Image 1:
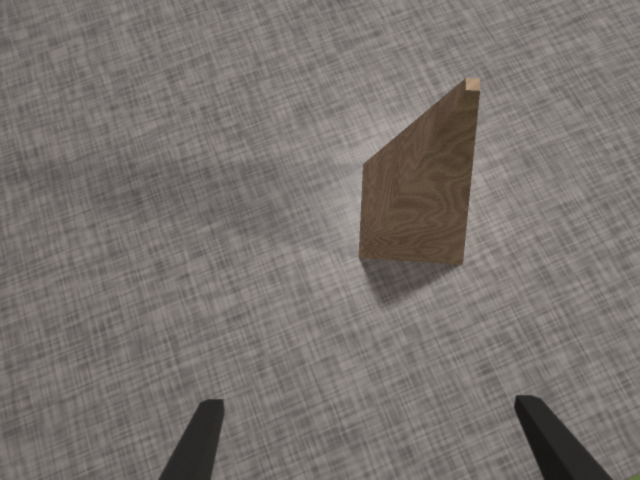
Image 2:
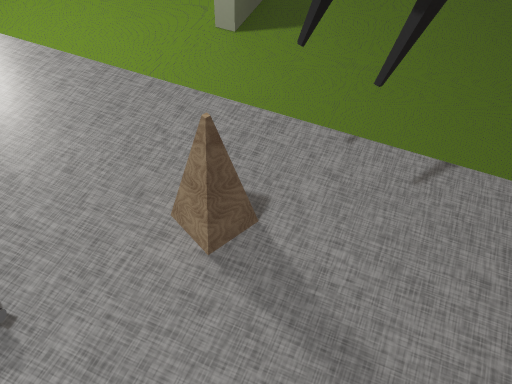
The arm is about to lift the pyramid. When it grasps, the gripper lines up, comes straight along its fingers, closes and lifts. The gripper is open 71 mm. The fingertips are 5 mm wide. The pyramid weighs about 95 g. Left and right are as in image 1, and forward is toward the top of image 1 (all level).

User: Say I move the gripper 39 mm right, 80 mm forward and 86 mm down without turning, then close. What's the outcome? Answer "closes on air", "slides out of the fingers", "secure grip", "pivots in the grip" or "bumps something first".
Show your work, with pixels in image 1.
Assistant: Open fingertips: [355, 216] and [509, 214]
Their height above the table: 55 mm
Way in: clear.
Between the pads: nothing. They close 2 mm short of it.
Answer: closes on air

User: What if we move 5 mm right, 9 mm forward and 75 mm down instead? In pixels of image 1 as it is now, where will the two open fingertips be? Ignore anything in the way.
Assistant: [275, 374] and [453, 371]

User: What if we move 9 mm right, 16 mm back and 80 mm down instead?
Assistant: [286, 441] and [466, 438]

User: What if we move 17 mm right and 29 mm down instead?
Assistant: [300, 401] and [535, 398]

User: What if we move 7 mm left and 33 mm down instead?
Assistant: [224, 401] and [453, 398]

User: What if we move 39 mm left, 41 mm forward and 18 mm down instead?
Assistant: [119, 261] and [349, 258]
